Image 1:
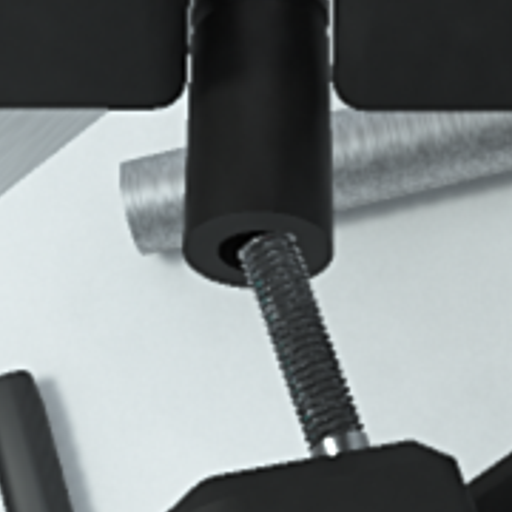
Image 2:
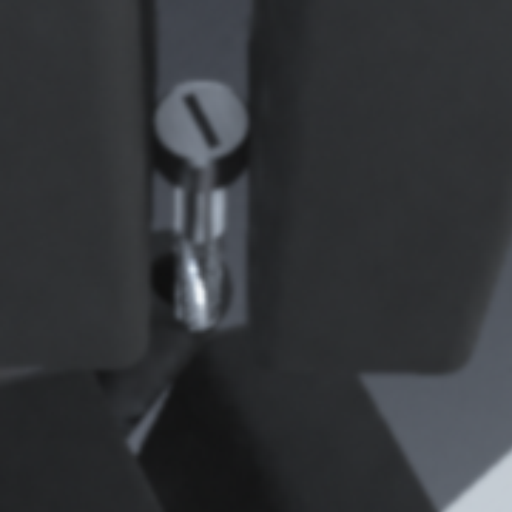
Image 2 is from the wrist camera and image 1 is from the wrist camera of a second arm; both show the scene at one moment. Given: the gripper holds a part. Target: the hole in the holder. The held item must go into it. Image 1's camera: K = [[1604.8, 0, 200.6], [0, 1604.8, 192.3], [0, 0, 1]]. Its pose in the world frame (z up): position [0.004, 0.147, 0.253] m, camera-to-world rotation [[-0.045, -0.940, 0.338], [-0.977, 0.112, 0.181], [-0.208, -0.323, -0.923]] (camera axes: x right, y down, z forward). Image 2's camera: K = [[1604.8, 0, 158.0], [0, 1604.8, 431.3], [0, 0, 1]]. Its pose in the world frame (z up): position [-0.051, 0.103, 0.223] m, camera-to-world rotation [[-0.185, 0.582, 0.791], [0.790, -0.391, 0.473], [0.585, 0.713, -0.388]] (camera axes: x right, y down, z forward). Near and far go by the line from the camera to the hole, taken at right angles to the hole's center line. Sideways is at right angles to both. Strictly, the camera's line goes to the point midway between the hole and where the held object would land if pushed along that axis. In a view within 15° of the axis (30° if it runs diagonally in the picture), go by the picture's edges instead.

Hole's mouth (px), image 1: (258, 252)
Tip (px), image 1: (266, 244)
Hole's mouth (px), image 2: (178, 279)
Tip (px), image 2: (198, 310)
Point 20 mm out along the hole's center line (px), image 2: (296, 111)
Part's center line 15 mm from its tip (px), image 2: (200, 184)
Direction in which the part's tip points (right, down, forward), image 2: [0.01, 0.43, 0.90]
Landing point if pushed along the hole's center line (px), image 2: (190, 321)
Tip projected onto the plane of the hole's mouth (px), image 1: (266, 220)
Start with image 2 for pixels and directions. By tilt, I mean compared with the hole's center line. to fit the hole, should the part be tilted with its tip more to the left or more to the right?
left
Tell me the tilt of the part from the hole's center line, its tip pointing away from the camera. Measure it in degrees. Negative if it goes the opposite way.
11
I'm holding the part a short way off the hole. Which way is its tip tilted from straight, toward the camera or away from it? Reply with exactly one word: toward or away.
away
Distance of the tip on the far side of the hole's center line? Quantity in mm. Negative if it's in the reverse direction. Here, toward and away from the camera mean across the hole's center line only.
-2.2
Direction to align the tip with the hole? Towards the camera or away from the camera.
Away
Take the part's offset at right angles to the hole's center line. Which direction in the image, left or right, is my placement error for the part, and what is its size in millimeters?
Right, 2.3 mm
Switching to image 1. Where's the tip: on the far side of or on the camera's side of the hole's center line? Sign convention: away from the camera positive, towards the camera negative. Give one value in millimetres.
-3.2
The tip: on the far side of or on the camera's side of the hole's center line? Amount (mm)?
3.2 mm to the camera's side
